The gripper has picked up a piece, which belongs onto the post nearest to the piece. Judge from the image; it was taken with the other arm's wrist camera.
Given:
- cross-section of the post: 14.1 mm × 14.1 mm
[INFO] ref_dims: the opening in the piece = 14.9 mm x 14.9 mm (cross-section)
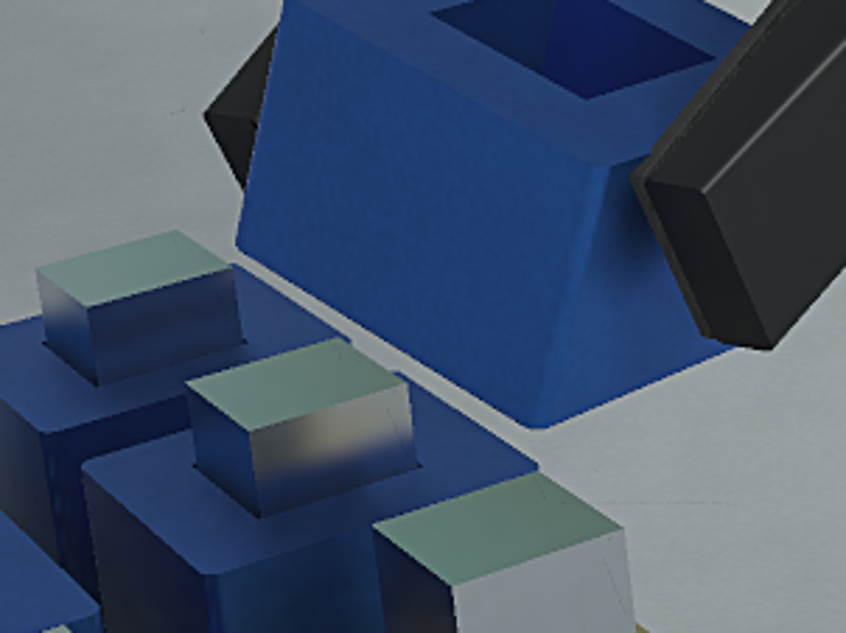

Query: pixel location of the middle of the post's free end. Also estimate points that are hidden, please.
(496, 526)

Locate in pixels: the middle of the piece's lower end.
(515, 286)

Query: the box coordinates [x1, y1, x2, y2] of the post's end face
[371, 470, 624, 586]

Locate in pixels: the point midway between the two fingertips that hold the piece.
(476, 227)

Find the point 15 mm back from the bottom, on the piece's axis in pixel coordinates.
(558, 101)

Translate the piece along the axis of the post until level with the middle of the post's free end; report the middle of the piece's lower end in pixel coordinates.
(545, 529)

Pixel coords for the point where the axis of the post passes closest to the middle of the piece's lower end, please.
(466, 284)

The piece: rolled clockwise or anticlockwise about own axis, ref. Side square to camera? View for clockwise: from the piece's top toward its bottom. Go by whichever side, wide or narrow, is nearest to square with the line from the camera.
clockwise

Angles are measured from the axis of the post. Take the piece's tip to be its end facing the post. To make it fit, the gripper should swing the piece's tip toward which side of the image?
Right

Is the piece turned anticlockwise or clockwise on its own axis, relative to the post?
anticlockwise

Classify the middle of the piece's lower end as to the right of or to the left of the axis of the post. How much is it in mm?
right, 3.5 mm

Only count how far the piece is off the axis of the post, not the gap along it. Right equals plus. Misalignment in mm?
3.5 mm

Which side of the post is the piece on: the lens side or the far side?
the lens side

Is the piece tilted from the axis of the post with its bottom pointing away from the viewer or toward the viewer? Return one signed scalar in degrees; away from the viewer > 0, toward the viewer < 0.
9
